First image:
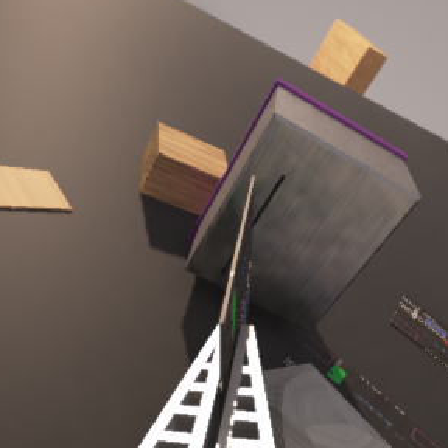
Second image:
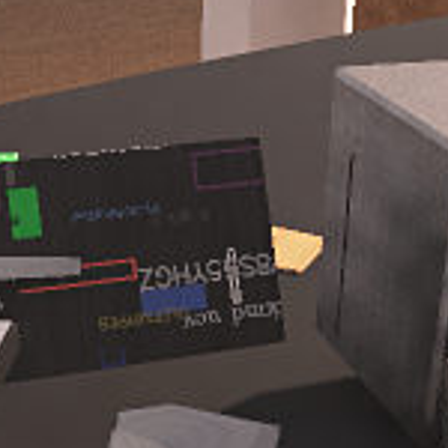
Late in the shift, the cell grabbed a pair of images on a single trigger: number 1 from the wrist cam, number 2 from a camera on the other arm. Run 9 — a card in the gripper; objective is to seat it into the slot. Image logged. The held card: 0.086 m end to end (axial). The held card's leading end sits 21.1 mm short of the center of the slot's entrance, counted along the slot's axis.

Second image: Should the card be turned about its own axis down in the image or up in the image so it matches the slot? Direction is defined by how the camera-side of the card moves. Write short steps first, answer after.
Across its tip, its midline runs from [260, 142] to [284, 336]
Matched to the slot, that would run from [277, 146] to [267, 324]
So it's rolled about 27° up in the image
Answer: down
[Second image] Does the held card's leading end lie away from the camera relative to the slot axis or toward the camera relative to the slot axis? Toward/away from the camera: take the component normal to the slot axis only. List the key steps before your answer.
The second image: tip at [272, 239], slot at [344, 247]
The first image: tip at [250, 243], slot at [249, 229]
Let g be the gap along the axis, d the offset away from the second image's camera, and s the offset downward in the second image
s ≈ -4.7 mm
In the second image it looks 18.3 mm out along the axis: 0.9 g + 0.43 d = 18.3
In the first image it looks 1.3 mm across the axis (right is positive): -0.99 d + 0.11 s = 1.3
Solving: g = 21.2 mm, d = -1.8 mm
Answer: toward
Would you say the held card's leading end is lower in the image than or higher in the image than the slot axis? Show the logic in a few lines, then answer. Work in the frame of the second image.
Tip at [272, 239], slot at [344, 247]
Gap along the axis ≈ 21.1 mm
Pushed straight in, it lands at [345, 229]
Its miss has a component of 17.6 px up in the image
Scale that way ≈ 3.72 px/mm
Offset = 17.6 / 3.72 = 4.7 mm
Answer: higher
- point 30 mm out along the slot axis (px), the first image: [243, 266]
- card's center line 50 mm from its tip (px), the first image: [236, 322]
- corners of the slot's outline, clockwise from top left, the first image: [281, 175], [284, 177], [222, 275], [219, 274]
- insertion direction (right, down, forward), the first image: [0.10, -0.56, 0.82]
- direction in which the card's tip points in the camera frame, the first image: [0.11, -0.55, 0.83]
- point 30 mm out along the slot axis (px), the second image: [240, 261]
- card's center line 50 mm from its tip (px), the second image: [85, 262]
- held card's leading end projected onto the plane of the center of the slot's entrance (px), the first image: [254, 219]
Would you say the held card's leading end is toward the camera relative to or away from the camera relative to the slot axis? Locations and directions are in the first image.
toward
